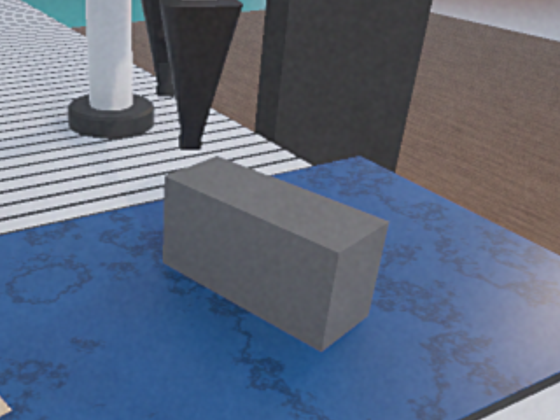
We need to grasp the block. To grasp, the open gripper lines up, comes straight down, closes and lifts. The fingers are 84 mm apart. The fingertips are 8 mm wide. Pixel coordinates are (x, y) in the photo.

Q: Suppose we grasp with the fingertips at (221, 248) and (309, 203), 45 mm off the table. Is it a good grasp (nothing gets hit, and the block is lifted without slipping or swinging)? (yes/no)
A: yes
